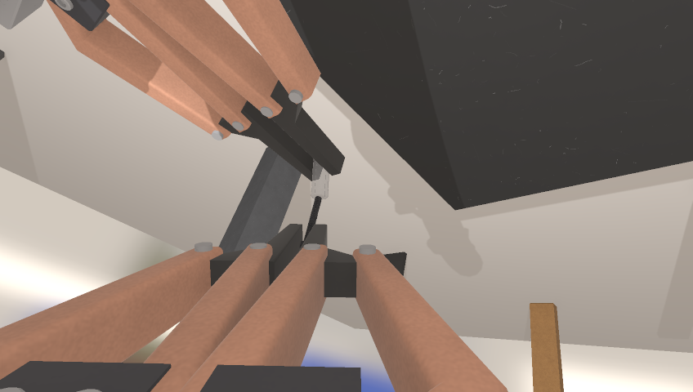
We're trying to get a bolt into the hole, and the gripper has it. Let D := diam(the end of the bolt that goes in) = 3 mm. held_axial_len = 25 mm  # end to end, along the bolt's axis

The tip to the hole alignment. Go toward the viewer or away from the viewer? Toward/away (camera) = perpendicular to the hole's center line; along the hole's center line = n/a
away
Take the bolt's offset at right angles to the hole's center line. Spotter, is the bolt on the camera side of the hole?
Yes
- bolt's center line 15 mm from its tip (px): [310, 227]
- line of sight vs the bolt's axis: 55.7 degrees
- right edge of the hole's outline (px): [324, 197]
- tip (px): [318, 197]
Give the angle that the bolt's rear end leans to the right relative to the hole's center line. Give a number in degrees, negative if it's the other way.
-9.4
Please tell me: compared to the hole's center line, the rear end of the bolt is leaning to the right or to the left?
left
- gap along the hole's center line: 2 mm
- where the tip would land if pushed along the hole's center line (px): [318, 193]
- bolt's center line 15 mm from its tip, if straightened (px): [316, 232]
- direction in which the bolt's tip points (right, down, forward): [0.15, -0.80, 0.58]
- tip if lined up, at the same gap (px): [319, 201]
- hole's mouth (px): [319, 197]
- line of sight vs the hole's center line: 69.5 degrees
